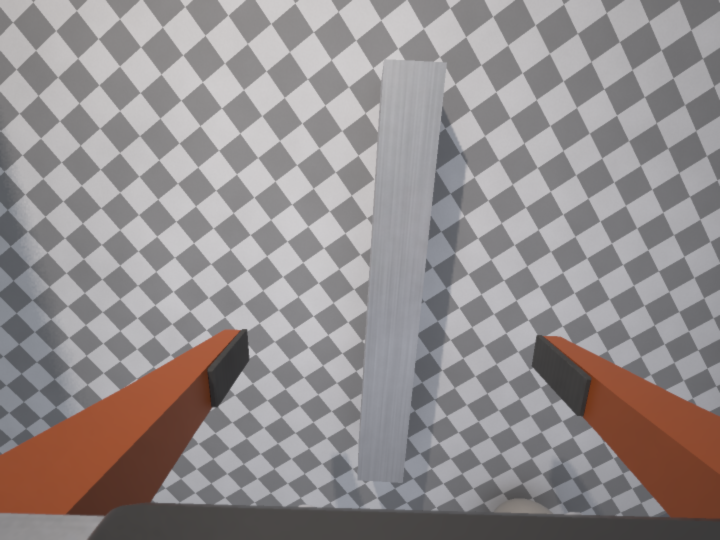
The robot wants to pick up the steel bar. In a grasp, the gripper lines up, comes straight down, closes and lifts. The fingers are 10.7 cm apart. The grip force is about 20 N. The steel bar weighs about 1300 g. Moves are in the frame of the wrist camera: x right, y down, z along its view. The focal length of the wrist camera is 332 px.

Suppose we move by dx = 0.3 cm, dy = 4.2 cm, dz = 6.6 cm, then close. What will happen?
It swings in the fingers, since they grip too far from its center of mass.

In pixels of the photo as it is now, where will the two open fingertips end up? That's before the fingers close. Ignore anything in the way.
(292, 392) and (479, 396)

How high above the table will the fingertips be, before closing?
1.4 cm

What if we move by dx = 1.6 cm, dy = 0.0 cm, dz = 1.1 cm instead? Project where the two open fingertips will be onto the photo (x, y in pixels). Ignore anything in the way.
(296, 338) and (558, 343)
